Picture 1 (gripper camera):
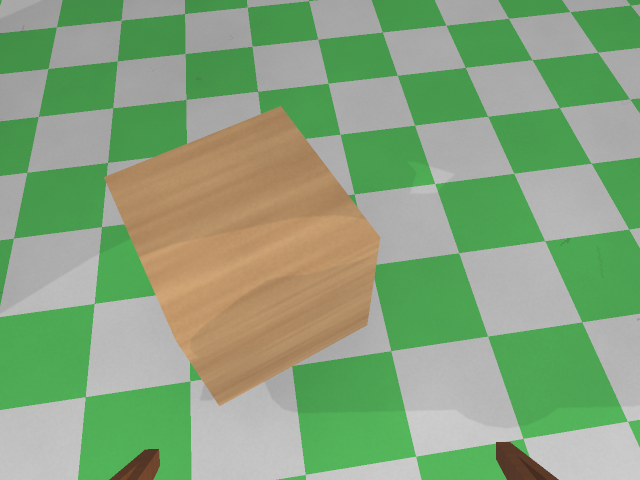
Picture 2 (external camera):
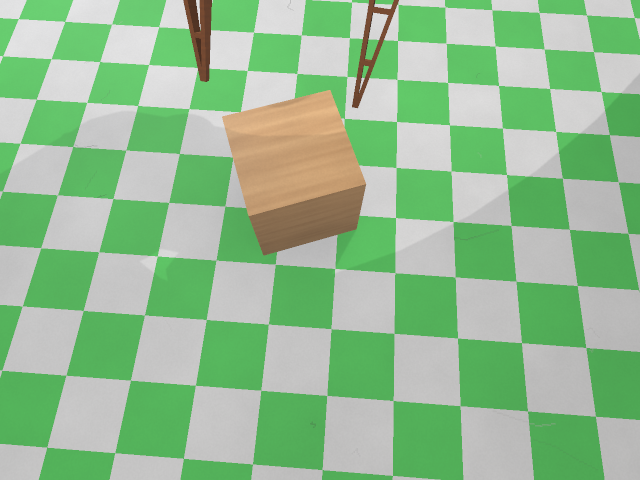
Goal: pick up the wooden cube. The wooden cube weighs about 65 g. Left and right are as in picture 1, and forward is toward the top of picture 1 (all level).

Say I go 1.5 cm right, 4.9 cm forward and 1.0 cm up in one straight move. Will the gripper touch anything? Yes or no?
Yes
